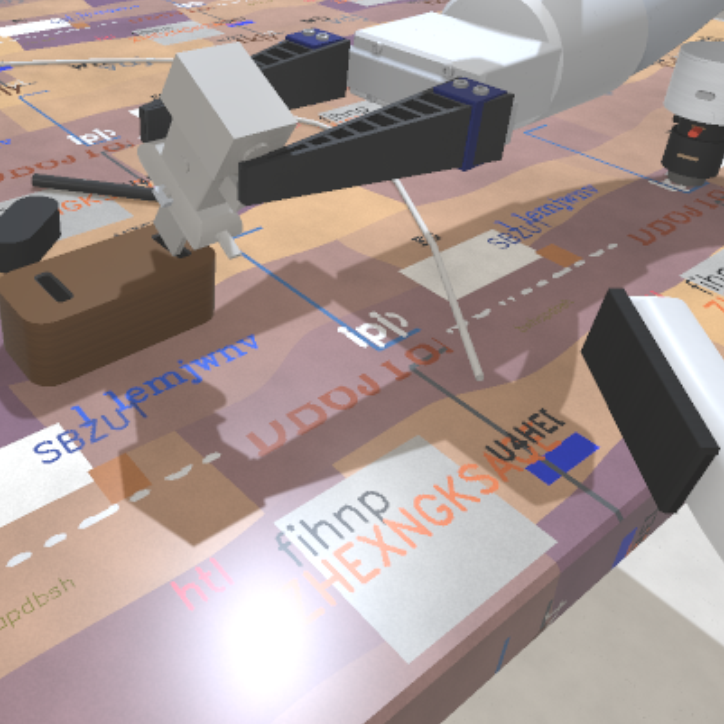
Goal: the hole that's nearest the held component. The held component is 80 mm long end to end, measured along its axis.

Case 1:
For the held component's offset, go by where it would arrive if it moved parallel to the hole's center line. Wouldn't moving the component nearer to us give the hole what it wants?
No
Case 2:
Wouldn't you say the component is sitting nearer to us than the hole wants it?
Yes
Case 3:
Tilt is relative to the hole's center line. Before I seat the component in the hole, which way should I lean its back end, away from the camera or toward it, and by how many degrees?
Away from the camera, by 25 degrees.
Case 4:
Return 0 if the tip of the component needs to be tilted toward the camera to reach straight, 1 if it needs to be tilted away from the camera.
0
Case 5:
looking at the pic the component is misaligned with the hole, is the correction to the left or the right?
to the right
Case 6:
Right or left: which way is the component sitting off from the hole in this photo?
left
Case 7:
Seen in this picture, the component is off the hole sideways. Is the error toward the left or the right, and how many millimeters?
Toward the left, 1.9 mm
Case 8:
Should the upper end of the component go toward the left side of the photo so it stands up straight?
Yes
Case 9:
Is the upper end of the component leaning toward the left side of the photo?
No
